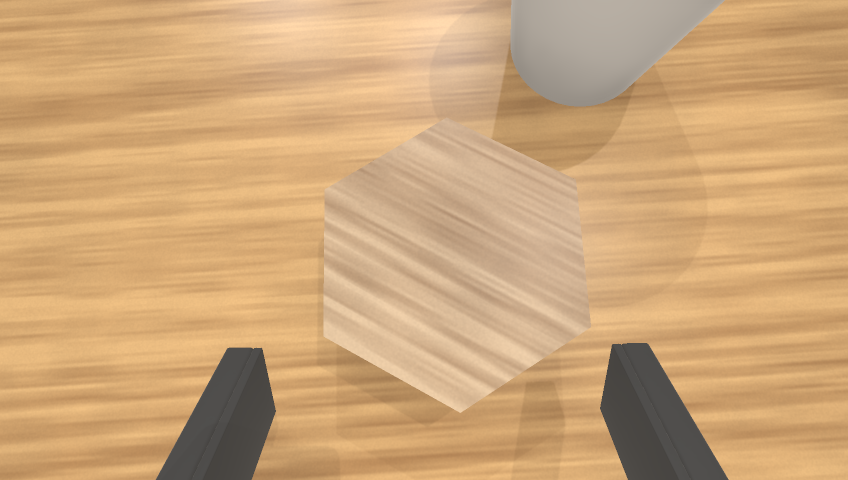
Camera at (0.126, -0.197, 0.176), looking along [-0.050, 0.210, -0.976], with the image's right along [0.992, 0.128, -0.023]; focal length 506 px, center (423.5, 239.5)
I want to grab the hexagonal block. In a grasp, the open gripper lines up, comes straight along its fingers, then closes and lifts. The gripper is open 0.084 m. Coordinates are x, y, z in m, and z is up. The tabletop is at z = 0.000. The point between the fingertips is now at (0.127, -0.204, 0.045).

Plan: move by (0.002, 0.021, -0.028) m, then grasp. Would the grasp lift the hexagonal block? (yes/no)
yes

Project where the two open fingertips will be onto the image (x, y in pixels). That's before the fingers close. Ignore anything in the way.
(317, 307) and (585, 303)

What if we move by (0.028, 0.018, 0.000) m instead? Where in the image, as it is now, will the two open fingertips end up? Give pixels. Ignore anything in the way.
(389, 322) and (720, 318)
